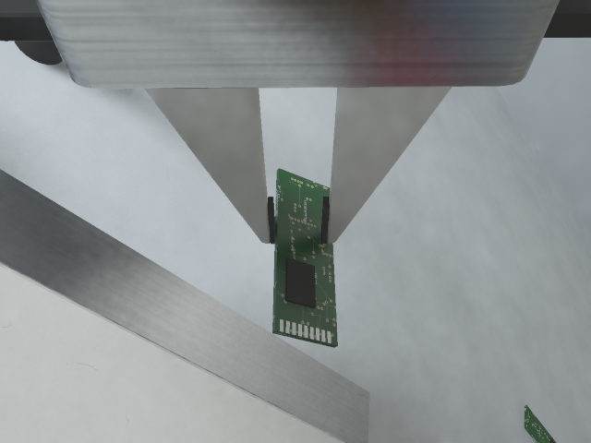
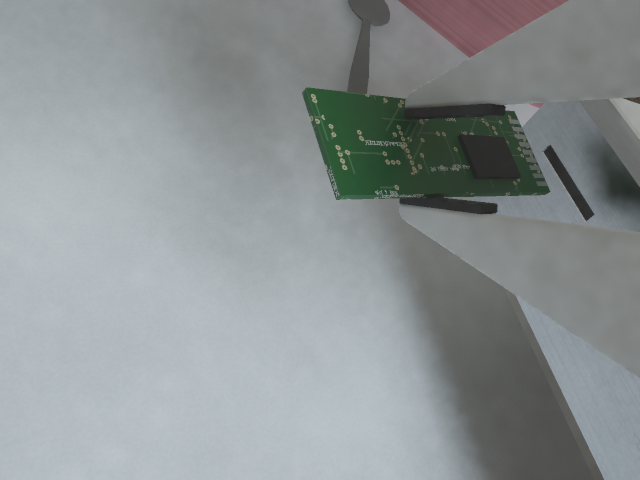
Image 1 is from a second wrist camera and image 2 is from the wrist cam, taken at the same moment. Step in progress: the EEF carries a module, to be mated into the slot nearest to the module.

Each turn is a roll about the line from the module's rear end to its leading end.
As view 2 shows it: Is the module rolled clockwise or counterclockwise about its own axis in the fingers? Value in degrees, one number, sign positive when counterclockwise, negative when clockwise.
32
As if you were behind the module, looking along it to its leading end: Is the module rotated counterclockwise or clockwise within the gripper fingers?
counterclockwise
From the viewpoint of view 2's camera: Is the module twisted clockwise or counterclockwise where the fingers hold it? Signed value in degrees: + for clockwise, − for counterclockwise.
-32
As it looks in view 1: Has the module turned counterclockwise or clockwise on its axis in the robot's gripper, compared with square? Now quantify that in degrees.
clockwise, 32°
